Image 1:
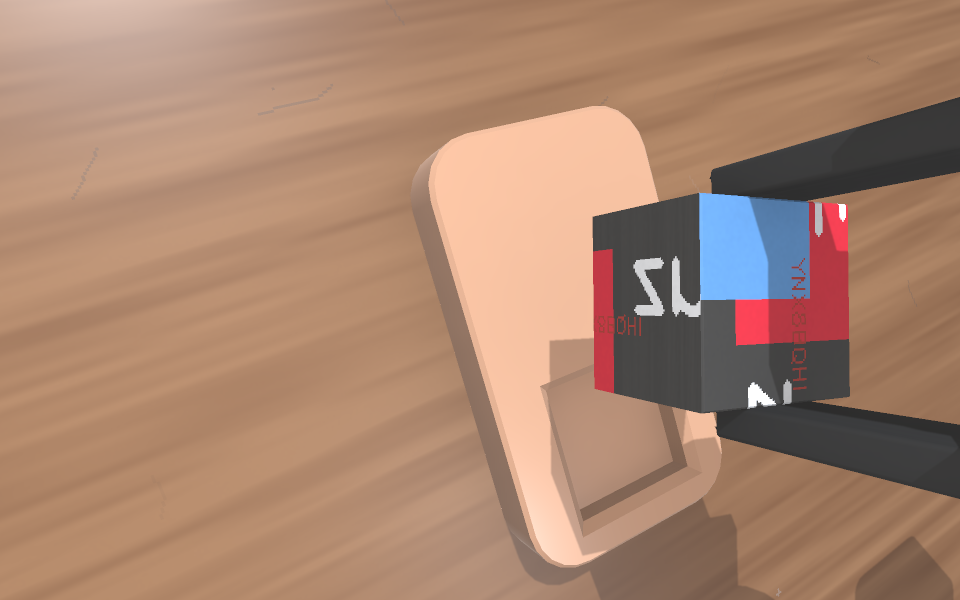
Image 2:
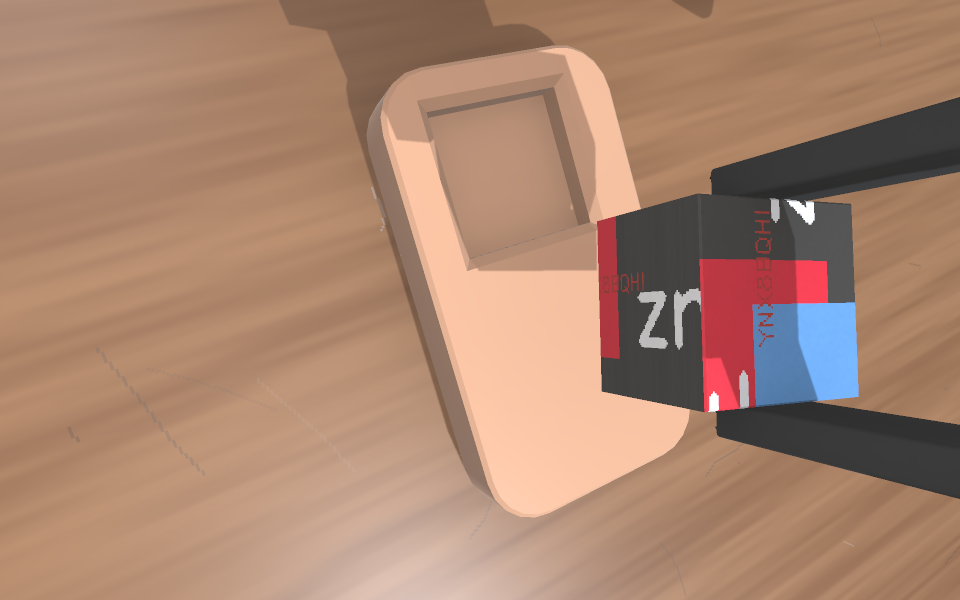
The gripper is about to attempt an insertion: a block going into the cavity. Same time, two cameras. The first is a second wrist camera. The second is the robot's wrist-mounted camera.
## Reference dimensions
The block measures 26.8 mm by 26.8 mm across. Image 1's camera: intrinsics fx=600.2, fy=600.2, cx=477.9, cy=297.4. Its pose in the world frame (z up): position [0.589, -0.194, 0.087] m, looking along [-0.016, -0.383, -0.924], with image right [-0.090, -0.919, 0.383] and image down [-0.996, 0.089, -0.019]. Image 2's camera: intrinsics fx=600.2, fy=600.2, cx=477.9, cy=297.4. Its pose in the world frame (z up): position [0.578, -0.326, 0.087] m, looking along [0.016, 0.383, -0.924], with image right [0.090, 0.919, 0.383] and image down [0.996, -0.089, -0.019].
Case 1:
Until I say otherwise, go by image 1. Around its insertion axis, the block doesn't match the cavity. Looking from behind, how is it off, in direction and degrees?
Clockwise by 17°

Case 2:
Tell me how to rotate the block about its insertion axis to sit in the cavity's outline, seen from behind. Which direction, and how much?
Counterclockwise, 17 degrees

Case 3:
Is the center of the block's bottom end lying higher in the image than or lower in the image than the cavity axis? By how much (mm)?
25.0 mm higher

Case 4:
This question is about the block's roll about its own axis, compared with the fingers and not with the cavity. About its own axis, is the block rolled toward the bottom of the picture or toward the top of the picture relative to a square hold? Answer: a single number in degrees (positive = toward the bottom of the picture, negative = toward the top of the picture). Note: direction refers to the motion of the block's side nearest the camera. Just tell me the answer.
0

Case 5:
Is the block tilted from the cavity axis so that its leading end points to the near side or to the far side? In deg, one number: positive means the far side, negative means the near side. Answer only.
-1

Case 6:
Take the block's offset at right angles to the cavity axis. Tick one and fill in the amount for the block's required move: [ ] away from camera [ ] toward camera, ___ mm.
Away from camera, 18.2 mm

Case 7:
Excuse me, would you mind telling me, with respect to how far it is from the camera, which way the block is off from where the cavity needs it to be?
Too near the camera

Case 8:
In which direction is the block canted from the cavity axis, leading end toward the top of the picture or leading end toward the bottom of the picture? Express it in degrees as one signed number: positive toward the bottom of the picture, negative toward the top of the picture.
-1
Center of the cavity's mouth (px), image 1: (626, 432)
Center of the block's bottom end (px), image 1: (660, 301)
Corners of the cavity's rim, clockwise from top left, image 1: (550, 392), (661, 345), (693, 468), (588, 524)
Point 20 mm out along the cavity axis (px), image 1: (691, 452)
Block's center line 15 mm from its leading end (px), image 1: (732, 301)
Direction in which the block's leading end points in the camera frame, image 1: [-0.40, 0.01, 0.92]
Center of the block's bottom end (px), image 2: (667, 304)
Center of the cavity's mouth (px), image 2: (517, 168)
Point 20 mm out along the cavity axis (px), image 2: (569, 142)
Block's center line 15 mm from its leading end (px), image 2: (737, 302)
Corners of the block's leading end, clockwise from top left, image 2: (596, 221), (728, 227), (733, 381), (600, 391)
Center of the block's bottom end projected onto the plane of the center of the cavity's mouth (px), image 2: (576, 306)
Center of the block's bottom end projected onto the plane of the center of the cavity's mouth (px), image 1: (570, 303)
